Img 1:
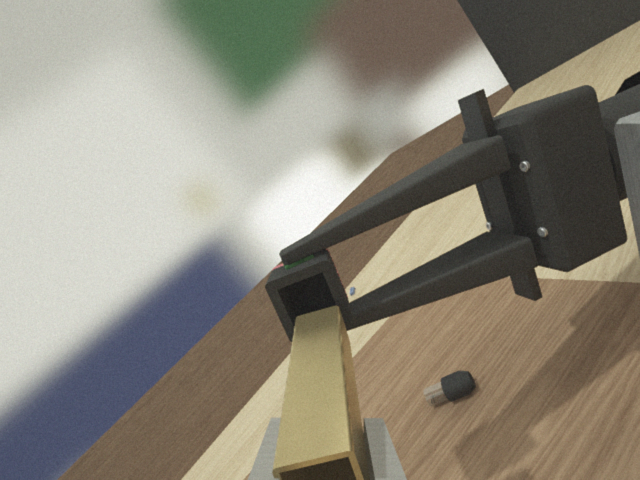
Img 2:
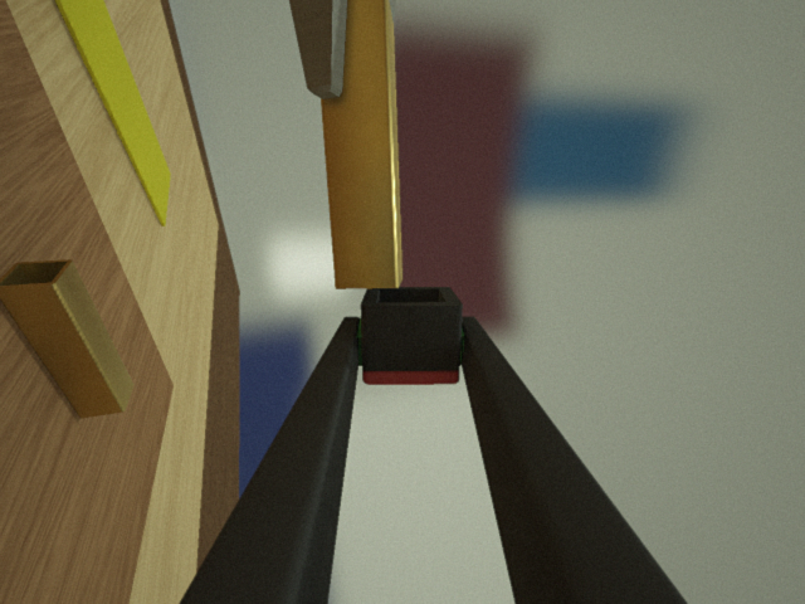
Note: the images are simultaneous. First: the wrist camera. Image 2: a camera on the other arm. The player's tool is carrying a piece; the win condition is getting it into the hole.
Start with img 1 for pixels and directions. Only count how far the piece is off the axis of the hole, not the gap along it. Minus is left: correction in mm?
-6.6 mm

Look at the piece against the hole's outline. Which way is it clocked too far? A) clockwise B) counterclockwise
A

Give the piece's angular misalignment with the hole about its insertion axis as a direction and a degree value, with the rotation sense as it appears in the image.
clockwise 5 deg

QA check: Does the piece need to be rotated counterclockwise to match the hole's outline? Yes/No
Yes

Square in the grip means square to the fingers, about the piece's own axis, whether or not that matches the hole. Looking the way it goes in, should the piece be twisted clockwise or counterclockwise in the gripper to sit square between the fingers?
It should be twisted clockwise in the gripper.

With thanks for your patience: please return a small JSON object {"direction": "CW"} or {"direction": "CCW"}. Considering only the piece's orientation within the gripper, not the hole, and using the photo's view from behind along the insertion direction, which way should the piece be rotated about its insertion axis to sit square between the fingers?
{"direction": "CW"}

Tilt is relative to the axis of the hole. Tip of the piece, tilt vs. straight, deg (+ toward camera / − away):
2°

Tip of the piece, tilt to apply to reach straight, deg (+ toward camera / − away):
-2°

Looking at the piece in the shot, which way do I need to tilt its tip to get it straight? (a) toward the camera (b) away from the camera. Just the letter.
b

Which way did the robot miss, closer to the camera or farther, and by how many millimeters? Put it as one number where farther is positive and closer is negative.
+11.5 mm

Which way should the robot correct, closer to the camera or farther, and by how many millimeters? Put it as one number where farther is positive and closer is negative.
-11.5 mm
